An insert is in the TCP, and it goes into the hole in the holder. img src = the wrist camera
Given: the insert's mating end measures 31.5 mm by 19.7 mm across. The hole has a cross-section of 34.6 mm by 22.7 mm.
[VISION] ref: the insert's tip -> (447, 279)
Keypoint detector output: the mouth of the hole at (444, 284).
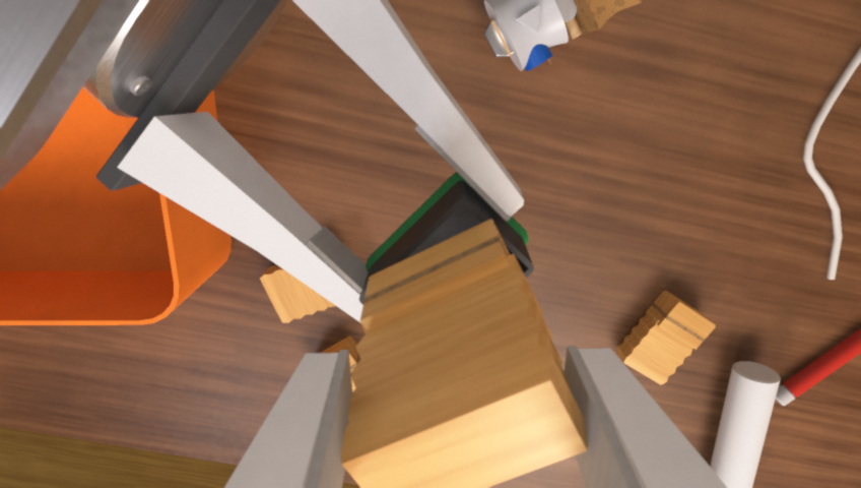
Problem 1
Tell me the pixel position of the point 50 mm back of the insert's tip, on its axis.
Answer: (462, 441)

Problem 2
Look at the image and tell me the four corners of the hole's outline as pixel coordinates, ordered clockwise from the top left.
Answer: (363, 299), (462, 204), (529, 268), (428, 354)

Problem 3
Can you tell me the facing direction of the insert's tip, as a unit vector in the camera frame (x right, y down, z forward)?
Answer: [-0.01, -0.41, 0.91]

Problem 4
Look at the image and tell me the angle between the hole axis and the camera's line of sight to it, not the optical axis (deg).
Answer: 26°

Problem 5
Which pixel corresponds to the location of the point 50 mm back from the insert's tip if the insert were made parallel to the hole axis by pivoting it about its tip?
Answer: (445, 427)

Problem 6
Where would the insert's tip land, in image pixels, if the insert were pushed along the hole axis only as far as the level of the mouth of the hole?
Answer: (448, 274)

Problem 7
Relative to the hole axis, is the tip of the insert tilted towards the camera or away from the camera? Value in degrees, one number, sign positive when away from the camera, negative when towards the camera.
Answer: -3

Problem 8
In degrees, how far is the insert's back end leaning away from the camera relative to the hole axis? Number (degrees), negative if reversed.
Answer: 3

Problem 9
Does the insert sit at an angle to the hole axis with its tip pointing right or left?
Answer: Left

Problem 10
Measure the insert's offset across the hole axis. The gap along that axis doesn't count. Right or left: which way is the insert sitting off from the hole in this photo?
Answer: right

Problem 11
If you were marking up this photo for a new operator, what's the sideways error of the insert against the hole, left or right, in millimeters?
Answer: Right, 1 mm

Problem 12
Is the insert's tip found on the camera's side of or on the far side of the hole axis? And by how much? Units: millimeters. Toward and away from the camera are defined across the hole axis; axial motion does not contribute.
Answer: Camera's side, 3 mm

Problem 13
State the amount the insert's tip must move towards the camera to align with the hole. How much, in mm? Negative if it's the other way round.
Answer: -3

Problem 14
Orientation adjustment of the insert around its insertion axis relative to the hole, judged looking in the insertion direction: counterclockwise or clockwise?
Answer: counterclockwise

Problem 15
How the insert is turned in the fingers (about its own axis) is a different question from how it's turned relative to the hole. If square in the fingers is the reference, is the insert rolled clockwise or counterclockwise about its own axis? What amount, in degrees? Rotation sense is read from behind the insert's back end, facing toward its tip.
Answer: Counterclockwise, 27°
